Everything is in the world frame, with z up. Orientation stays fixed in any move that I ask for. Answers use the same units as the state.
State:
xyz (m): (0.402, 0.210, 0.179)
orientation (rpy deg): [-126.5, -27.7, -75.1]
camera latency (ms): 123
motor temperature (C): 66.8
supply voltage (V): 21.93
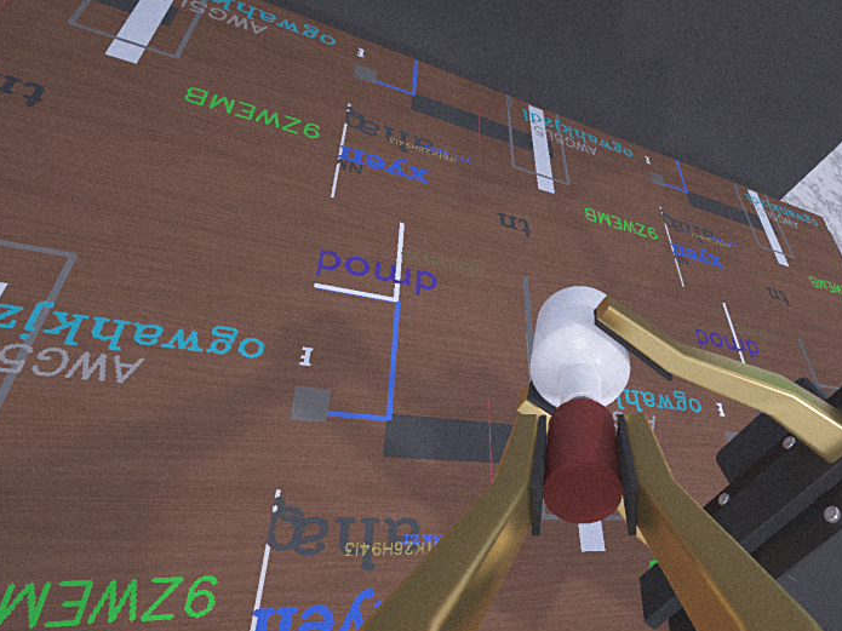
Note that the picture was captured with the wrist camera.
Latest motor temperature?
66.8 C
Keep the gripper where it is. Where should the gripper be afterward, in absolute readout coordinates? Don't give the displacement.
(0.402, 0.210, 0.179)
